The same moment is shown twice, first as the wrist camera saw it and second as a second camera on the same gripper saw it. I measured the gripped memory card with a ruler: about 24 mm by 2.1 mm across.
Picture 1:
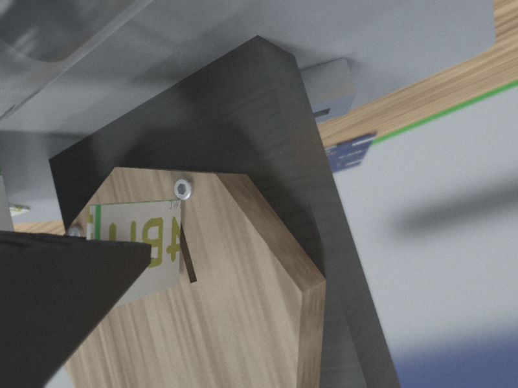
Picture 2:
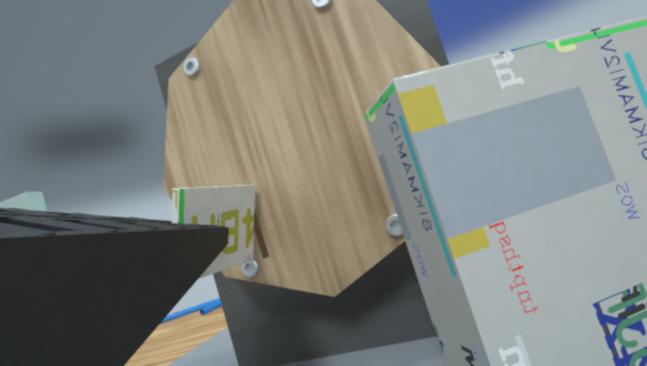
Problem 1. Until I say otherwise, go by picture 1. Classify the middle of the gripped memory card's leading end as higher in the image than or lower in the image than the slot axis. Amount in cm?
lower, 0.01 cm
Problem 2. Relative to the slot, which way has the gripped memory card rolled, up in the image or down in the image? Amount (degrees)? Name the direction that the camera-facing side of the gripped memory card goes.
down, 21°
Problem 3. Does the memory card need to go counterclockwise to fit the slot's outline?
Yes
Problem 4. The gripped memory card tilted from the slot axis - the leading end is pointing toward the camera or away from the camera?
away
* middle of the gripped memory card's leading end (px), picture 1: (177, 241)
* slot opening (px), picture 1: (182, 240)
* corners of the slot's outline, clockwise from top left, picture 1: (168, 201), (175, 198), (197, 281), (190, 283)
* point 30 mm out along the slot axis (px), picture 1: (96, 256)
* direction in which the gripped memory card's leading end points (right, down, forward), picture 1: [0.42, -0.02, 0.91]
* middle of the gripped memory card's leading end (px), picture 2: (251, 222)
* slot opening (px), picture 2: (255, 221)
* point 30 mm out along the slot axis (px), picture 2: (195, 235)
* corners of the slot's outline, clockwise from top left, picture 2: (241, 187), (248, 184), (269, 257), (262, 259)
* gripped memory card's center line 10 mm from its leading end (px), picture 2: (231, 226)
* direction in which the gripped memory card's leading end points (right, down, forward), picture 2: [0.42, -0.02, 0.91]
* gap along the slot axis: 0.24 cm
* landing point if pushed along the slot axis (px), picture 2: (255, 221)
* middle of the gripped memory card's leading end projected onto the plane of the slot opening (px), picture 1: (182, 240)
